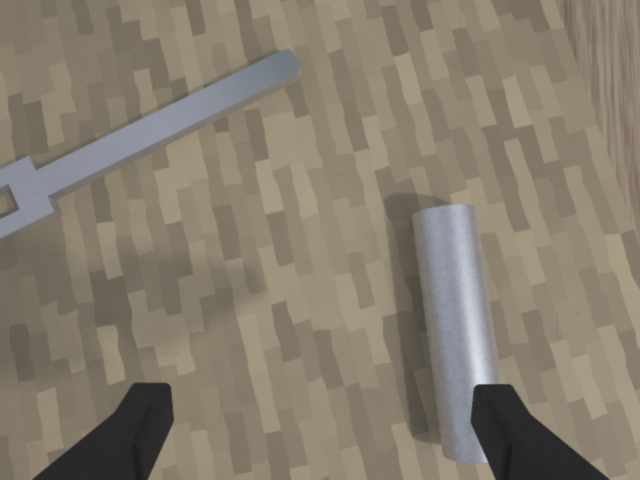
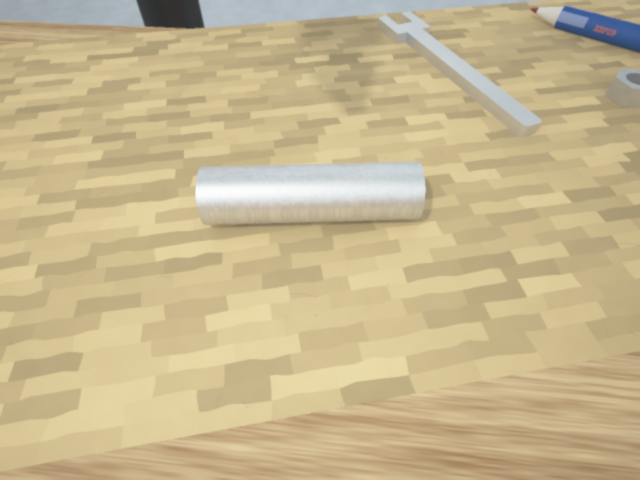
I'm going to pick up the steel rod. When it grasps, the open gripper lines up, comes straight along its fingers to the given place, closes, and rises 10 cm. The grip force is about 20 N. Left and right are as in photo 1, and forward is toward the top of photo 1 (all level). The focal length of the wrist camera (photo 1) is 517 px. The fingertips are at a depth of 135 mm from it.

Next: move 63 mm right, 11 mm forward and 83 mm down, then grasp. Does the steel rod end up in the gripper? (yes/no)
no

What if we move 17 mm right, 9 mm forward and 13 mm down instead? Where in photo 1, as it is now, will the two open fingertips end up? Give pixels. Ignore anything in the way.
(247, 364) and (517, 365)

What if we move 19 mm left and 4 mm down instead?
(106, 400) and (395, 401)

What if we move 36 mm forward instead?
(178, 266) and (465, 267)

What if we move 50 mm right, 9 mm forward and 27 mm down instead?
(356, 360) and (603, 361)

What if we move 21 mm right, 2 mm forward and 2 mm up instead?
(252, 395) and (554, 397)

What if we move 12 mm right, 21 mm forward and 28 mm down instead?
(238, 321) and (481, 322)

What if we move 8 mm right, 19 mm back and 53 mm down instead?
(235, 432) and (454, 433)
